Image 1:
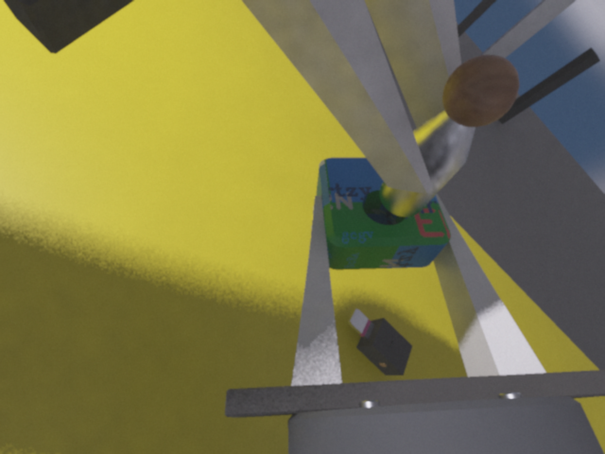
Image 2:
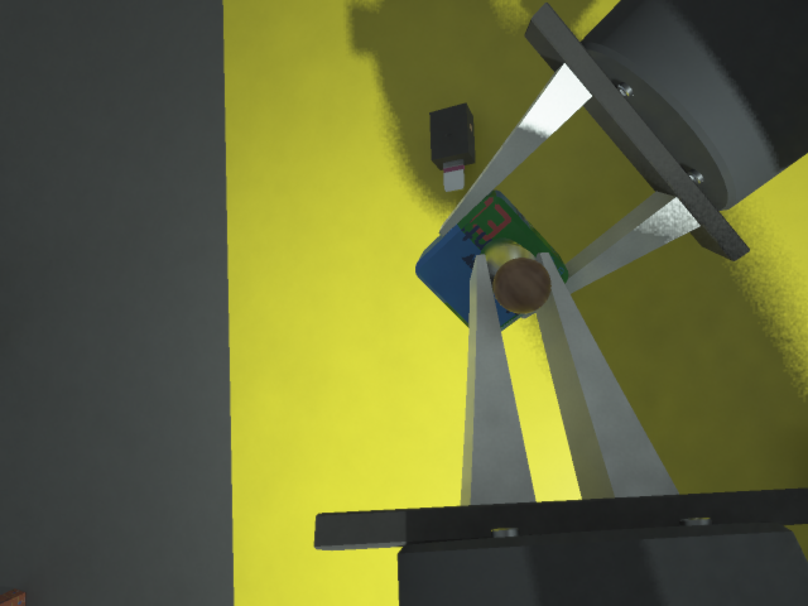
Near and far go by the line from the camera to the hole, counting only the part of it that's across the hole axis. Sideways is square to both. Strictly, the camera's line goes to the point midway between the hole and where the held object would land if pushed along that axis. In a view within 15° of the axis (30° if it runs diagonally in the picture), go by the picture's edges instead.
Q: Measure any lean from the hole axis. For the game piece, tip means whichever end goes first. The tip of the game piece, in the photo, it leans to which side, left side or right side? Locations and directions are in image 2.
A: left
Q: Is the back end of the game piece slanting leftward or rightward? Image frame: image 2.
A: It slants rightward.
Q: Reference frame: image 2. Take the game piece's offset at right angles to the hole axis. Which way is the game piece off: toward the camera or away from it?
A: Toward the camera, 3.7 mm.
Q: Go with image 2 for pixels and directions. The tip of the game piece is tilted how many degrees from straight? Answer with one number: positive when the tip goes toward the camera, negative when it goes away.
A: -8°
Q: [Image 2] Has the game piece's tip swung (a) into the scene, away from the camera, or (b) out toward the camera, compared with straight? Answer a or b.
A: a
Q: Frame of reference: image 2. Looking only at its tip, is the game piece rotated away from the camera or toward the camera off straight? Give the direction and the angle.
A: Away from the camera, 8°
